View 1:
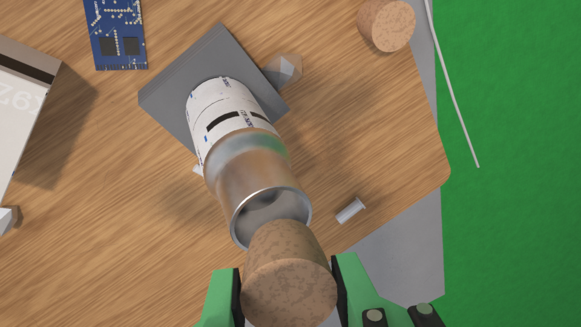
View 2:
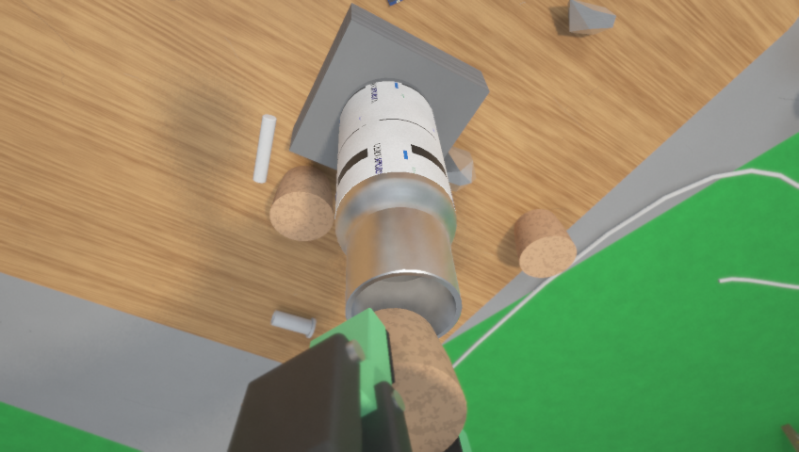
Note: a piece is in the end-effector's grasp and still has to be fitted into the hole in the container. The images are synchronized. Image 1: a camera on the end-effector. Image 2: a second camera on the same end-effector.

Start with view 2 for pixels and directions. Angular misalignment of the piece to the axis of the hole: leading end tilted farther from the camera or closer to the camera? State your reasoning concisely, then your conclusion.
If it were straight, the piece would be seen about 53° from end-on
It's seen about 36° from end-on
Its tail end leans 53 - 36 = 17° closer to the camera, so its leading end points farther from the camera
Final answer: farther

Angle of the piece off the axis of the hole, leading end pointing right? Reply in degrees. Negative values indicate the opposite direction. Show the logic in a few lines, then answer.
Leading end at (391, 347)
20 mm back along its center line: (397, 390)
If it were straight, that would be at (395, 403)
The difference has a component of 3.1 px right
At about 3.53 px/mm, that's 3.1 / 3.53 = 0.9 mm
Its tail end leans asin(0.9 / 20) = 3° that way, so its leading end points left
Final answer: -3

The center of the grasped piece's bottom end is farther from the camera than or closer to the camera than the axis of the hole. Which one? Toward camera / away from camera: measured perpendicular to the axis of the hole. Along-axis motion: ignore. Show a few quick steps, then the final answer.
View 2: leading end at (391, 347), hole at (403, 312)
View 1: leading end at (283, 247), hole at (272, 222)
Let g be the gap along the axis, d the offset away from view 2's camera, and s the offset to the right in view 2
s ≈ -4.8 mm
In view 2 it looks 10.4 mm out along the axis: 0.76 g + 0.65 d + 0.01 s = 10.4
In view 1 it looks -0.5 mm across the axis (right is positive): 0.75 d + 0.66 s = -0.5
Solving: g = 10.7 mm, d = 3.6 mm
Final answer: farther
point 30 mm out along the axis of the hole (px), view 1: (295, 271)
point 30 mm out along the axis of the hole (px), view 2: (411, 393)
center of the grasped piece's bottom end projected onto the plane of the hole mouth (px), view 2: (389, 320)
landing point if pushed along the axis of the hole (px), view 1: (275, 231)

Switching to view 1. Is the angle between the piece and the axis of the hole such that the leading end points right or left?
right

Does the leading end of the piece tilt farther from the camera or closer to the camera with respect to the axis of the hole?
farther

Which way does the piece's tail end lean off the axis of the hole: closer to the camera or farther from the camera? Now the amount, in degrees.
closer, 13°
